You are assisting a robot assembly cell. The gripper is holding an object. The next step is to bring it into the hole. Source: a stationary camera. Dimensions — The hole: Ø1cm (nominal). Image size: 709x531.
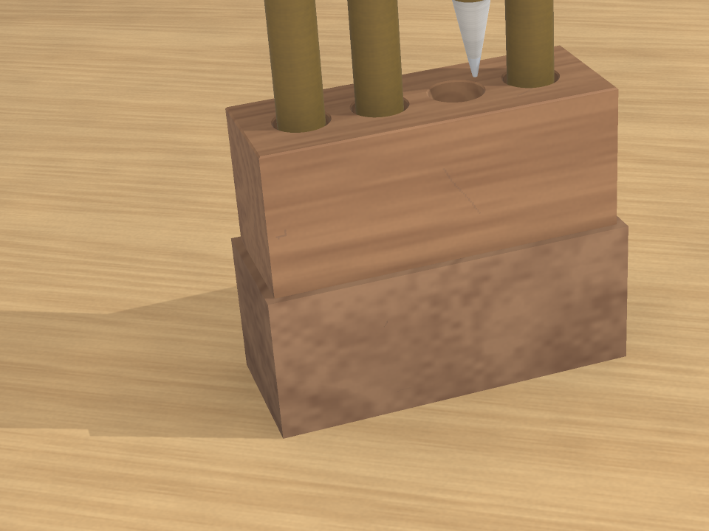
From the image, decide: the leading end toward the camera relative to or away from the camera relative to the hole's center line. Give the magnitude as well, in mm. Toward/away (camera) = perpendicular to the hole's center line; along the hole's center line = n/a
away, 3.1 mm
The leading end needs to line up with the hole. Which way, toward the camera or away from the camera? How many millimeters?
toward, 3.1 mm
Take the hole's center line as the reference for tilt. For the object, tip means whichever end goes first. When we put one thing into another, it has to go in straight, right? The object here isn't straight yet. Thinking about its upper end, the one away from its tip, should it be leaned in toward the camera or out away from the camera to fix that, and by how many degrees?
Out away from the camera, 11 degrees.
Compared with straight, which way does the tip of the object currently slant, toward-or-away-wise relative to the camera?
Away from the camera
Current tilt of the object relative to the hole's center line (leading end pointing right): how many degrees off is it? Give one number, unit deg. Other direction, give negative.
1
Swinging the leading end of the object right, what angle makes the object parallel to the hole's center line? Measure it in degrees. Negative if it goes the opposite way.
-1
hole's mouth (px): (455, 91)
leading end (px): (475, 75)
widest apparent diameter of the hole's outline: 56 px
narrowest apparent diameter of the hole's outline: 21 px
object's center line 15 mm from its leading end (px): (471, 2)
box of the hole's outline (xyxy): [427, 80, 484, 101]
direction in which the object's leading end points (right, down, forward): [0.09, 0.76, 0.64]
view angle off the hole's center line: 68 degrees
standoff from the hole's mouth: 1.4 mm
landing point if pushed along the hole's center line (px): (475, 83)
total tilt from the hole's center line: 11 degrees
